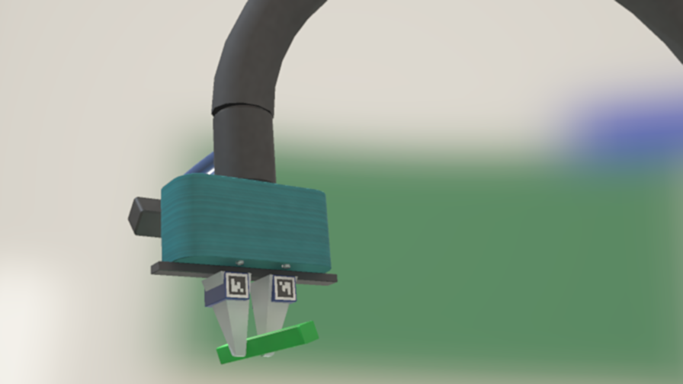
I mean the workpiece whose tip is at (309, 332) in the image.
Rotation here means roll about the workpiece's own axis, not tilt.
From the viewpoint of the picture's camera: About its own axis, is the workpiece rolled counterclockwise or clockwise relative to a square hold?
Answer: Counterclockwise
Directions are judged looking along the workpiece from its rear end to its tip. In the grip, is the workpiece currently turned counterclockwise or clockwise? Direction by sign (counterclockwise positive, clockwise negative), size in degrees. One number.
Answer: -19
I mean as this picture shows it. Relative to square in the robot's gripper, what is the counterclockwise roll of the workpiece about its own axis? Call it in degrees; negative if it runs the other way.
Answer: +19
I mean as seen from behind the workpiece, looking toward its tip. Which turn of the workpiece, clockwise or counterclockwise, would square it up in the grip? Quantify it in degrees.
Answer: 19 degrees counterclockwise
